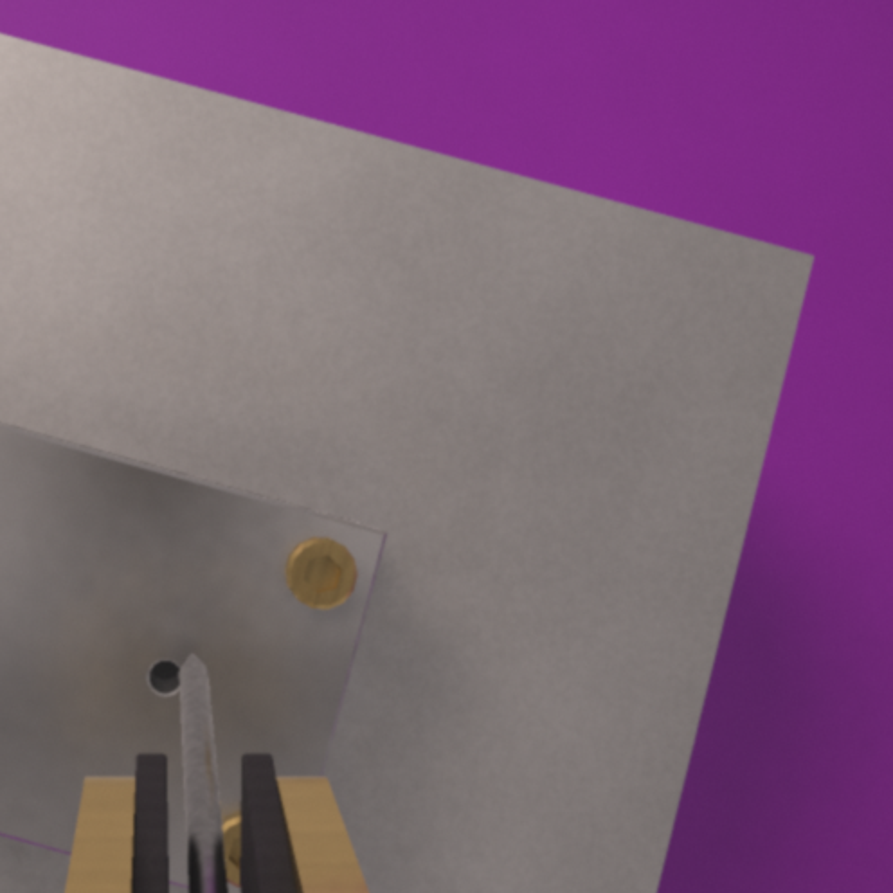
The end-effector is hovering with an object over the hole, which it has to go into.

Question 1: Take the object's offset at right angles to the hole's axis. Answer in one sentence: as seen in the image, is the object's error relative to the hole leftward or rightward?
Its error is rightward.

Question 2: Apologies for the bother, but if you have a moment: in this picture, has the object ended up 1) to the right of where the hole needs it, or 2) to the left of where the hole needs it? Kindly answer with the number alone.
1

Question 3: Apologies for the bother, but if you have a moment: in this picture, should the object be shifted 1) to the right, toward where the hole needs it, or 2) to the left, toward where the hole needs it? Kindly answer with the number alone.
2

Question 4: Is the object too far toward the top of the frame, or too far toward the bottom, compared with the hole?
Too far toward the top

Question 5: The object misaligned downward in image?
No

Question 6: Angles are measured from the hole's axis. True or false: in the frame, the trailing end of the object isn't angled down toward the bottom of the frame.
False

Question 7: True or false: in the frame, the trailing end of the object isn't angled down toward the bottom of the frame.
False
